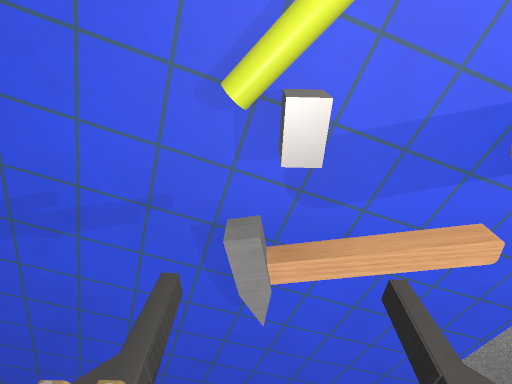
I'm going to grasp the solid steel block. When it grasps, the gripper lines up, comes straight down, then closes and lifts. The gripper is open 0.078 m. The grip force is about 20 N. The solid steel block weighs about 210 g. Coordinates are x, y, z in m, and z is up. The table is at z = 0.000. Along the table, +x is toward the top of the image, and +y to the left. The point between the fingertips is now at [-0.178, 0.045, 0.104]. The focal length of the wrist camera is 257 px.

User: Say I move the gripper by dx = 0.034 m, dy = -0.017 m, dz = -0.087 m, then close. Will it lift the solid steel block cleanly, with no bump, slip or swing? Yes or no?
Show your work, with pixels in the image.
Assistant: Open fingertips: [238, 128] and [368, 131]
Their height above the table: 0.017 m
Way in: clear.
The fingers overlap it by 0.010 m from their tips.
Width at the pads: 0.024 m
Once gripped, the pads press on it head-on.
Weight: about 210 g
Center of mass: [302, 128], 0.001 m horizontally from the middle of where it's gripped
The pads can hold that.
Answer: Yes

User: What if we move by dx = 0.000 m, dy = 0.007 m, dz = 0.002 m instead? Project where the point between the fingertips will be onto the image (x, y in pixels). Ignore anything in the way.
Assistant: [264, 289]

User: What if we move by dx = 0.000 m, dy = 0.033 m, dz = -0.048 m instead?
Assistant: [215, 212]
